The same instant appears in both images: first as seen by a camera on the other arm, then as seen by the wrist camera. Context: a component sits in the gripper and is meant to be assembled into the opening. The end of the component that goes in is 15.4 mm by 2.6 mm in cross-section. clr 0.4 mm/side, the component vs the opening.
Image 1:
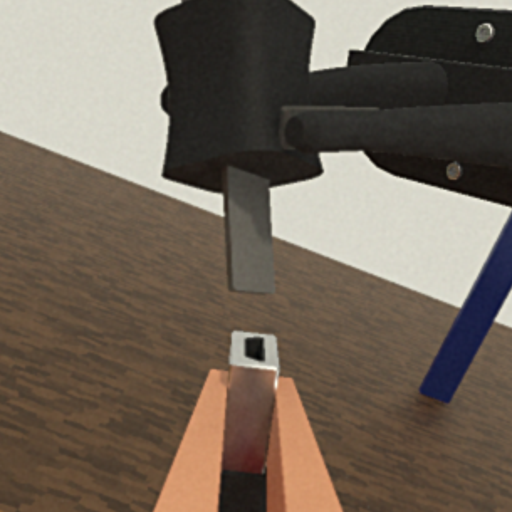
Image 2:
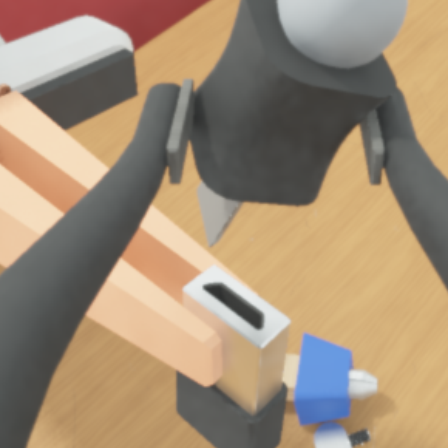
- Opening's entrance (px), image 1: [254, 348]
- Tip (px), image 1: [250, 292]
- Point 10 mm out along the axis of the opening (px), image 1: [260, 303]
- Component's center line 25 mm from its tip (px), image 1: [243, 163]
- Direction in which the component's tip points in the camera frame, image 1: [0.05, 1.00, 0.00]
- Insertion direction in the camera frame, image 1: [-0.10, 0.94, 0.33]
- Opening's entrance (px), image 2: [235, 303]
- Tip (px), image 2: [207, 218]
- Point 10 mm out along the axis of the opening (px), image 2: [238, 270]
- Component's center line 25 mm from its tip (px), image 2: [255, 140]
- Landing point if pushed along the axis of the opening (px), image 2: [206, 267]
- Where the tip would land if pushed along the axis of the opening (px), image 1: [241, 364]
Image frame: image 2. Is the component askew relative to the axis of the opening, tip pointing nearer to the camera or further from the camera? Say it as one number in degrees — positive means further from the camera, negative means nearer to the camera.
6
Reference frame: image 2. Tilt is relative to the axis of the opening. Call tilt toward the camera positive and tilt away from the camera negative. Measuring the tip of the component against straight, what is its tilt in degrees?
-6°
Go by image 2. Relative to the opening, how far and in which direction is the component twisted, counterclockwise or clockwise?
It's twisted 32° clockwise.
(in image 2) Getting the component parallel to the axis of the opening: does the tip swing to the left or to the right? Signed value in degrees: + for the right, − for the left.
21
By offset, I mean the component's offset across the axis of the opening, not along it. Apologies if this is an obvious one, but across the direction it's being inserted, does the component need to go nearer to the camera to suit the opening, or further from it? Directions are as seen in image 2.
nearer
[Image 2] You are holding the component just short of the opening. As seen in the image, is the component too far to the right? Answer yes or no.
No
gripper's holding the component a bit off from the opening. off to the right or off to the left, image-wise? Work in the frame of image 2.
to the left
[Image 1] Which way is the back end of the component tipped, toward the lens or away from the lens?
Away from the lens
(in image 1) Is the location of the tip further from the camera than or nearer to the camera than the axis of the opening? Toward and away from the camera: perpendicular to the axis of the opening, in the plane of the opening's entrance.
Nearer
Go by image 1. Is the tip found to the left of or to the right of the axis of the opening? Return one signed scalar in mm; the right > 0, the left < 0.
-2.3
